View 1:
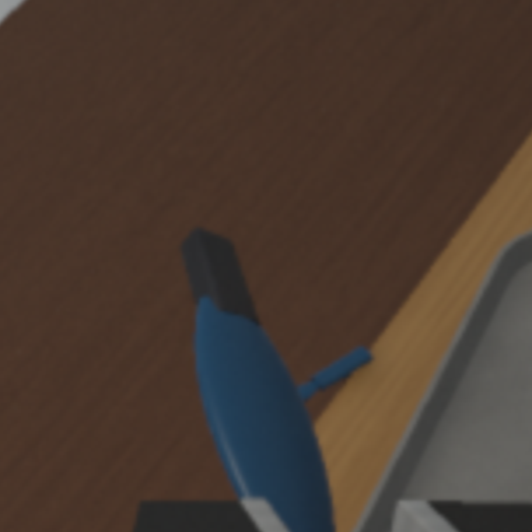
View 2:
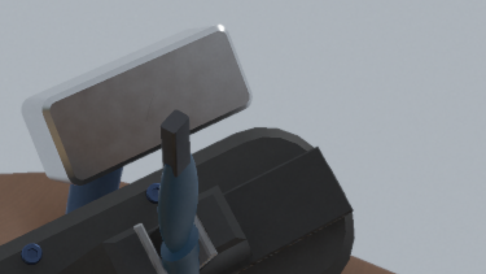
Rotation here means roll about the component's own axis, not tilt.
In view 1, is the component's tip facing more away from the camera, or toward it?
Away

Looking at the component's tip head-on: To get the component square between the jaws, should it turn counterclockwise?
No

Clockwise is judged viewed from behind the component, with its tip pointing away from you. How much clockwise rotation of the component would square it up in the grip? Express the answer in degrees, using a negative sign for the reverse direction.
-22

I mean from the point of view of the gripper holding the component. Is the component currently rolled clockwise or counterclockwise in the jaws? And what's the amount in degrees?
Clockwise, 22°
